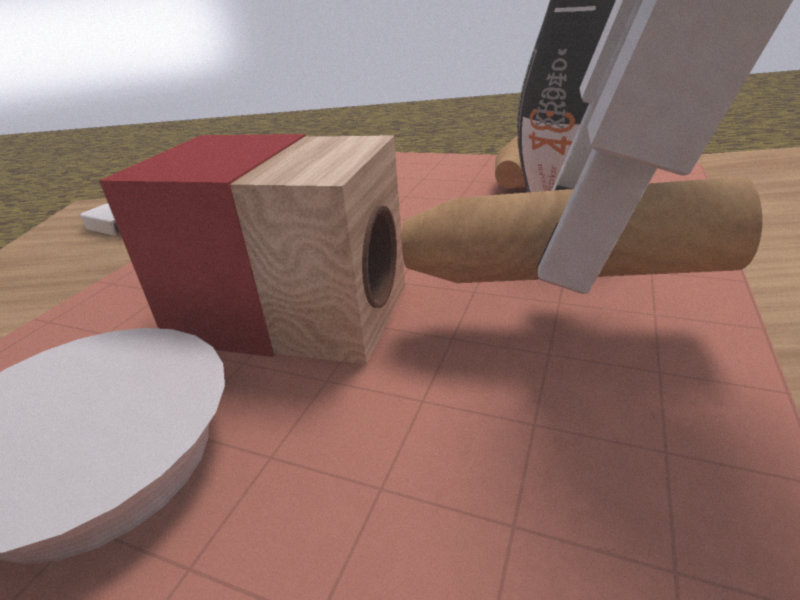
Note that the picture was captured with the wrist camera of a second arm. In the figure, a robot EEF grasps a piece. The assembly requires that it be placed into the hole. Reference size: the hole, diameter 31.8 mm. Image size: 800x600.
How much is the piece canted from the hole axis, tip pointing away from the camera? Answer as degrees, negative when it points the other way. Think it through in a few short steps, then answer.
If it were straight, the piece would be seen about 76° from end-on
It's seen about 81° from end-on
Its tail end leans 81 - 76 = 5° away from the camera, so its tip points toward the camera
Answer: -5
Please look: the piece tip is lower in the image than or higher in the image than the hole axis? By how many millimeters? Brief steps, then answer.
Tip at (405, 244), hole at (383, 257)
Gap along the axis ≈ 8.9 mm
Pushed straight in, it lands at (381, 243)
Its miss has a component of 14.3 px up in the image
Scale that way ≈ 2.75 px/mm
Offset = 14.3 / 2.75 = 5.2 mm
Answer: higher, 5.2 mm
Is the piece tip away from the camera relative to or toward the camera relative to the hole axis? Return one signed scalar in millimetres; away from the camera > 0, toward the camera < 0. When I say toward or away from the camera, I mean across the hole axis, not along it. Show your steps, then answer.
Tip at (405, 244), hole at (383, 257)
Gap along the axis ≈ 8.9 mm
Pushed straight in, it lands at (381, 243)
Its miss has a component of 2.3 px toward the camera
Scale that way ≈ 0.8 px/mm
Offset = 2.3 / 0.8 = 2.9 mm
Answer: -2.9
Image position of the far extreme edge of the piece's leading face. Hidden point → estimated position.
(408, 245)
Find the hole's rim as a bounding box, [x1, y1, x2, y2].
[369, 213, 394, 300]
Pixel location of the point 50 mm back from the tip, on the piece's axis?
(550, 235)
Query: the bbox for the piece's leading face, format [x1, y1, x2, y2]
[401, 220, 409, 268]
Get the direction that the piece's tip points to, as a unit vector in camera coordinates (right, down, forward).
[-0.98, 0.04, 0.18]
